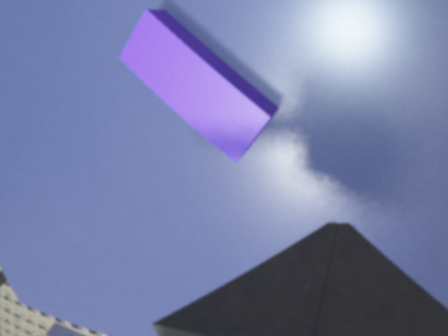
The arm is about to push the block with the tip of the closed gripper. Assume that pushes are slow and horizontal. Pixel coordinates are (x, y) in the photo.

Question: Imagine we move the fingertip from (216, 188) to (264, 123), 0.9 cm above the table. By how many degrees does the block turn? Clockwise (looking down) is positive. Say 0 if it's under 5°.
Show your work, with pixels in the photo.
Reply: In the photo, it goes mostly up.
The center of mass is at (195, 82).
The push's line passes right of the center of mass.
Pushing up, right of the center of mass, turns it counterclockwise.
Answer: -34
